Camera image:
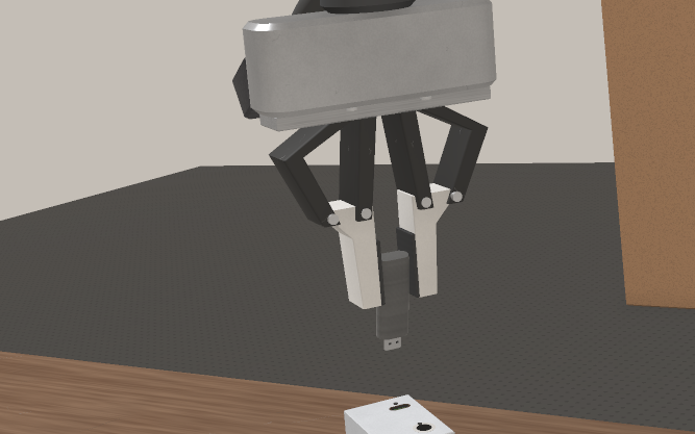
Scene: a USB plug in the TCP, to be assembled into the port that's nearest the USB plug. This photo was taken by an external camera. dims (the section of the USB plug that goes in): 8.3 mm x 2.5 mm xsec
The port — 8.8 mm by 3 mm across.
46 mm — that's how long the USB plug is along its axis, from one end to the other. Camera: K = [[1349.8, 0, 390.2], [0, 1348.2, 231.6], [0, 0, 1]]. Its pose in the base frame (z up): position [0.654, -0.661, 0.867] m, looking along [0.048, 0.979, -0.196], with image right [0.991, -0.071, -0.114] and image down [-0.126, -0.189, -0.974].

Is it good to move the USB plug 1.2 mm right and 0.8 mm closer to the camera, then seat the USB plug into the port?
No. Swing the USB plug's rear end 4 degrees left and 7 degrees farther from the camera, pivoting on its tip. Then make that move, and slide it straight in.
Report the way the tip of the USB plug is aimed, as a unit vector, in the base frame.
[-0.09, 0.22, -0.97]
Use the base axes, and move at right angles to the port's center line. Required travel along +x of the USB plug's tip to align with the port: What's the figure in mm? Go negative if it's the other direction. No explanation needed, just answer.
+1.2
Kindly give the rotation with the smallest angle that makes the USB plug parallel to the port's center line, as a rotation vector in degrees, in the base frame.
[-7, -3, 0]
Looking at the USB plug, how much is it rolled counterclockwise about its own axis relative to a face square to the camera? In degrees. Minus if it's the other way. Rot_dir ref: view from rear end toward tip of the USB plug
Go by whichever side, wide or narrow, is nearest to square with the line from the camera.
+25
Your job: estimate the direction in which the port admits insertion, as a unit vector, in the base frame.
[-0.04, 0.10, -0.99]
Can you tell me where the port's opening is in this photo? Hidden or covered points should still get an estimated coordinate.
x=399, y=407
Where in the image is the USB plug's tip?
x=392, y=348
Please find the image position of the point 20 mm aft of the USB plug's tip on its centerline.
x=392, y=308
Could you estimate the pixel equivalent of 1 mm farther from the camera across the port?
0.9
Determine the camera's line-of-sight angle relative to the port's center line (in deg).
66
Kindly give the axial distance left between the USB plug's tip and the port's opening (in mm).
28.8
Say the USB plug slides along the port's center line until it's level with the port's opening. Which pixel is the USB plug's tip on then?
x=396, y=406
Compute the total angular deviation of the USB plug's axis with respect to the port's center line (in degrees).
8
